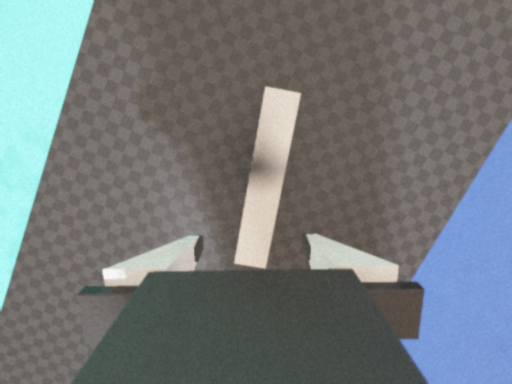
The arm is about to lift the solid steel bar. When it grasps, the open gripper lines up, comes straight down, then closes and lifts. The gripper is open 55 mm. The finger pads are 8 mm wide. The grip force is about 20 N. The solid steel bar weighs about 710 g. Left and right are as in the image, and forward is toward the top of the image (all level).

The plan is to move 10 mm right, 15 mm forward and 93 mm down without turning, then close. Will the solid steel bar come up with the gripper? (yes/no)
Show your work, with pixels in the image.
Open fingertips: [232, 182] and [297, 182]
Their height above the table: 25 mm
Way in: clear.
Between the pads: nothing. They close 4 mm short of it.
Answer: no

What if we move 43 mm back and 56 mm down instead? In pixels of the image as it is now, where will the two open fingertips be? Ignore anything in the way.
[217, 266] and [288, 265]

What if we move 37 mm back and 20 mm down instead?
[210, 282] and [295, 281]

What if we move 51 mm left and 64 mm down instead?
[150, 209] and [222, 208]

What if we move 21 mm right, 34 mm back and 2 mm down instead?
[242, 294] and [335, 293]
